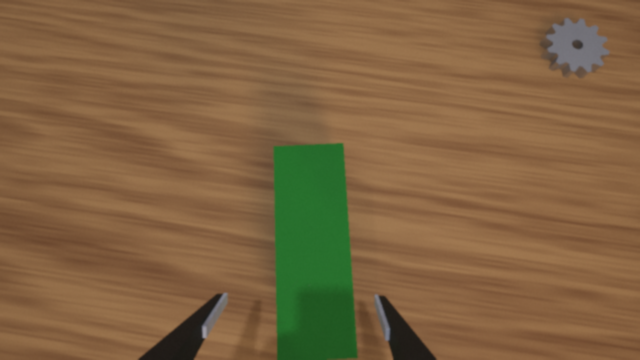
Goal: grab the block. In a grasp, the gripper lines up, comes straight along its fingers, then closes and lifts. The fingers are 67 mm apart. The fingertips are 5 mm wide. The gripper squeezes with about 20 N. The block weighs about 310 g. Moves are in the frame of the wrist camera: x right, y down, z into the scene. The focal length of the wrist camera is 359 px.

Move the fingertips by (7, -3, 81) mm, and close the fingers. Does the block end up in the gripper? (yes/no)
yes

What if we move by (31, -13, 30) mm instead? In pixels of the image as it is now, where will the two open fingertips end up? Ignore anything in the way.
(298, 255) and (422, 256)
